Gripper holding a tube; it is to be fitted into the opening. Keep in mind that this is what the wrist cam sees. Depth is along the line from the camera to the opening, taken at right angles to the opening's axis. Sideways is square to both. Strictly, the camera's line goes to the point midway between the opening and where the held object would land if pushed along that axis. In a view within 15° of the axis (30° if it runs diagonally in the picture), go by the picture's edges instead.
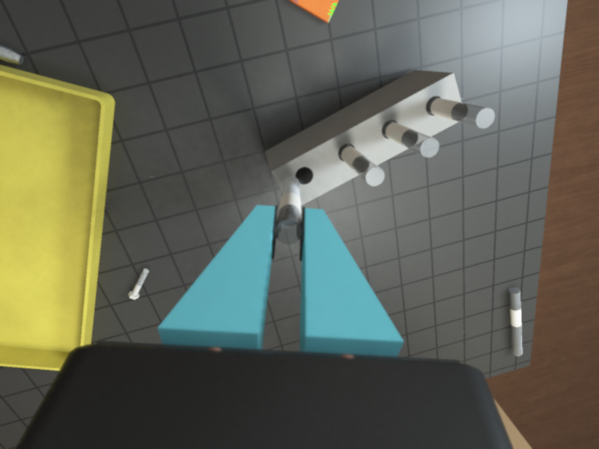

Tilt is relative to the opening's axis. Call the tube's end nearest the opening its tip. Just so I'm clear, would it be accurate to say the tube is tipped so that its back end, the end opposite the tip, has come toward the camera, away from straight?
Yes
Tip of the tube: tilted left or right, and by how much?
Right by 5°
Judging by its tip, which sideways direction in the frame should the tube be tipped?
Left
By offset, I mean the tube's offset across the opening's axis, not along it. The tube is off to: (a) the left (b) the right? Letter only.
a
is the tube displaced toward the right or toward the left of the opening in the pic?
toward the left
